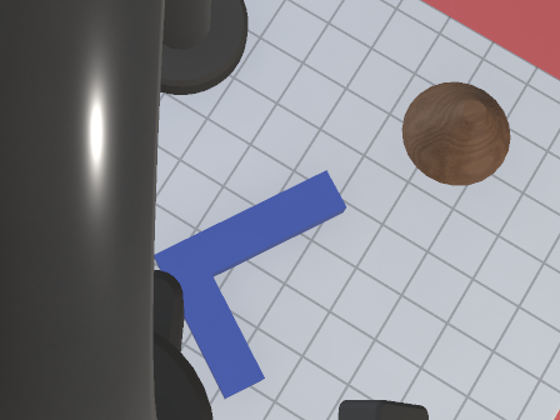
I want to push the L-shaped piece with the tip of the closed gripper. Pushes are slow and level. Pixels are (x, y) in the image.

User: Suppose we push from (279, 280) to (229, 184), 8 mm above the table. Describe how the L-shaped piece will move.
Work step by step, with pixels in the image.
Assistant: In the image, it goes mostly up.
The center of mass is at (238, 271).
The push's line passes right of the center of mass.
Pushing up, right of the center of mass, turns it counterclockwise.
Answer: It slides, and turns counterclockwise by about 40° (seen from above).
